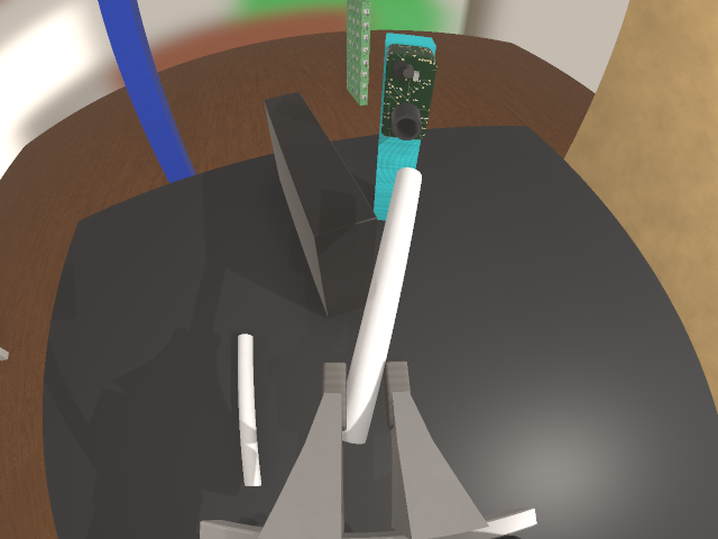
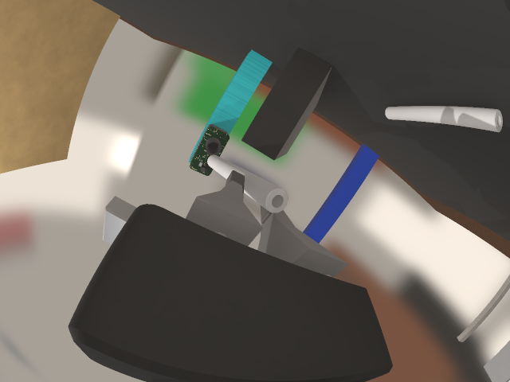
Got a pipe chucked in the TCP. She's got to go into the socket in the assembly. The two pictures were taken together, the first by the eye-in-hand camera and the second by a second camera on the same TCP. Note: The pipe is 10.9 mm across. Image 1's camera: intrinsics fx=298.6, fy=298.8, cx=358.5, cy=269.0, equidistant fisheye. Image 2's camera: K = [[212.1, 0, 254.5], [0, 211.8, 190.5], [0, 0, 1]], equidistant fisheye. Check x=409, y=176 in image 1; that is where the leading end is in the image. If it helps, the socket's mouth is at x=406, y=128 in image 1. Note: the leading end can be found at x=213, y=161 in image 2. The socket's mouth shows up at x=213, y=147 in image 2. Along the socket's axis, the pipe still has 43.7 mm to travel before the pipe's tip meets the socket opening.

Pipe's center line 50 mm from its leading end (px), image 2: x=233, y=173
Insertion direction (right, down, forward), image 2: [-0.20, -0.42, 0.88]
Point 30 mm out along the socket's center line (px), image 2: x=213, y=155
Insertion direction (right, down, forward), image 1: [0.10, -0.83, 0.55]

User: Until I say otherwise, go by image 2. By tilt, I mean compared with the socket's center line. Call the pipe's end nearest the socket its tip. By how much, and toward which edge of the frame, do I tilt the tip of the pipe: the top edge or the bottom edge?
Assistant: 7° toward the top edge

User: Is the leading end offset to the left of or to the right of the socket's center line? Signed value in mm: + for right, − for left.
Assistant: -0.6

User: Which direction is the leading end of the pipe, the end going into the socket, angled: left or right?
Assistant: left

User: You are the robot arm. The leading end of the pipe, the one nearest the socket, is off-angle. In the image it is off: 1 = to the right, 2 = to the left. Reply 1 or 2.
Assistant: 2

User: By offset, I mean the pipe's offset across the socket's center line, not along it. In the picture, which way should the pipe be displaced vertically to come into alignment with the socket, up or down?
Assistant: Up

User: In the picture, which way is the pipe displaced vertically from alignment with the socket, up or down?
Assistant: Down
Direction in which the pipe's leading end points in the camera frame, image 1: [0.24, -0.91, 0.34]
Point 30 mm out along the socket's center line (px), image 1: x=408, y=159
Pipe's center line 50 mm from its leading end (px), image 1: x=386, y=287
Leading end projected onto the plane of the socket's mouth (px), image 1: x=407, y=126
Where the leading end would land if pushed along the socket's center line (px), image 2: x=212, y=148
